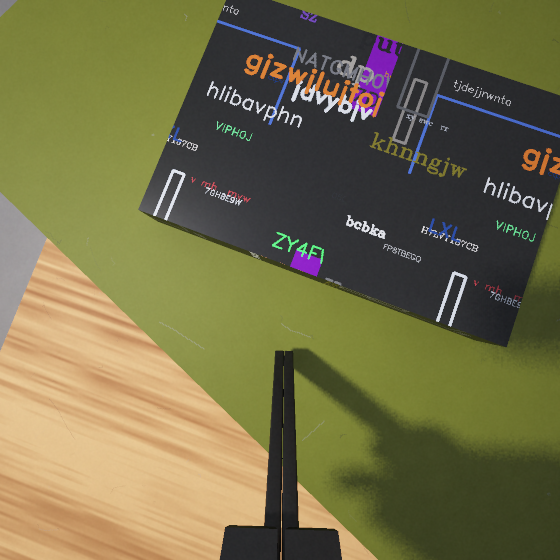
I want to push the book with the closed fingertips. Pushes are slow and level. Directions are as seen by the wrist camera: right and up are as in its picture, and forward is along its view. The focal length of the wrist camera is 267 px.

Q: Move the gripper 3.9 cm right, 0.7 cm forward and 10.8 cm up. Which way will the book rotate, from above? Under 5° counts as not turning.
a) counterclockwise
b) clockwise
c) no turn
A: c
